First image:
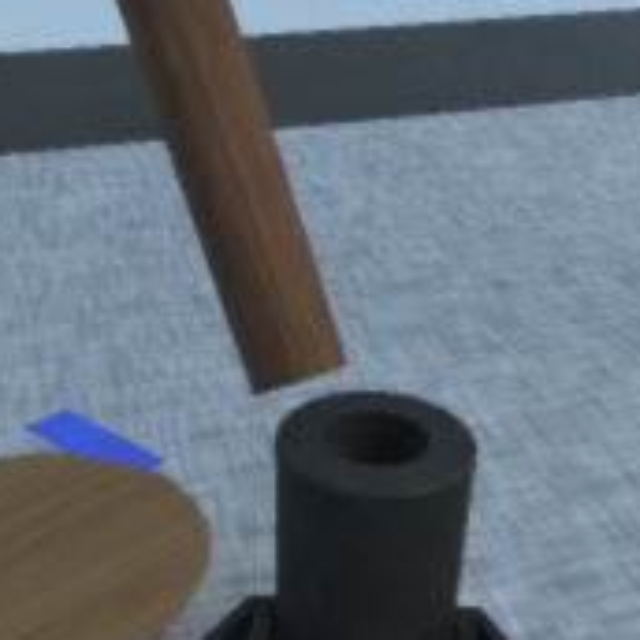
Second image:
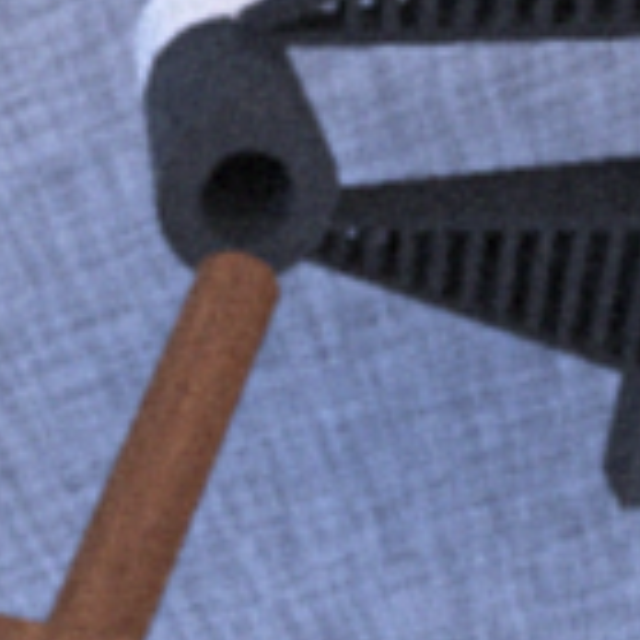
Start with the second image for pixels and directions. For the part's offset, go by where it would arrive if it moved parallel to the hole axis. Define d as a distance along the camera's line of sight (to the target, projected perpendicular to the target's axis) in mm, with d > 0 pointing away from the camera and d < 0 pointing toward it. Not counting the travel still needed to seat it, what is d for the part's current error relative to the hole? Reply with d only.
8
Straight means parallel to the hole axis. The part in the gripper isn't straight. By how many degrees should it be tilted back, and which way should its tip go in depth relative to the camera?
17°, tip away from the camera
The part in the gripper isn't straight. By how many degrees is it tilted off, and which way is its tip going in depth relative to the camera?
17°, tip toward the camera
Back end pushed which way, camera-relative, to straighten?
Toward the camera.
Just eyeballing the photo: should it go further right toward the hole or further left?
It should go further right.
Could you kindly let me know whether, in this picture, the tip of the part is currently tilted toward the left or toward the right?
The tip is tilted toward the right.
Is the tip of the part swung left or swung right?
It's swung right.
